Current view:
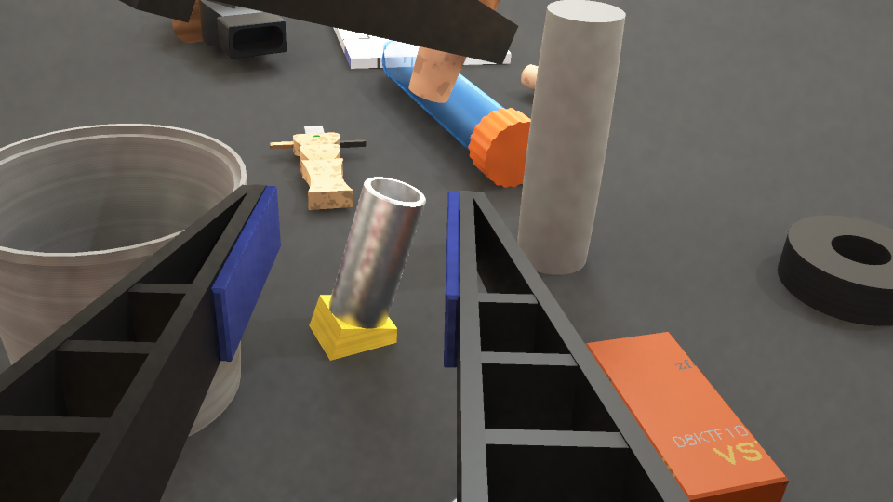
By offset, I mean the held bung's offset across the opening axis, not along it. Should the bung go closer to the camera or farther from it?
Closer
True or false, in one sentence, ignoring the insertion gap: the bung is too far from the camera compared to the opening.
True, it is too far from the camera.
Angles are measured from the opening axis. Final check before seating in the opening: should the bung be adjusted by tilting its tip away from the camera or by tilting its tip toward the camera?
It should be adjusted by tilting its tip 3° toward the camera.
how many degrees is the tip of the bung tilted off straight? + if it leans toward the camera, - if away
-3°
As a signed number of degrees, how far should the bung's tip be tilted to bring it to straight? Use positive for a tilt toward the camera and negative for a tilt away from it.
+3°
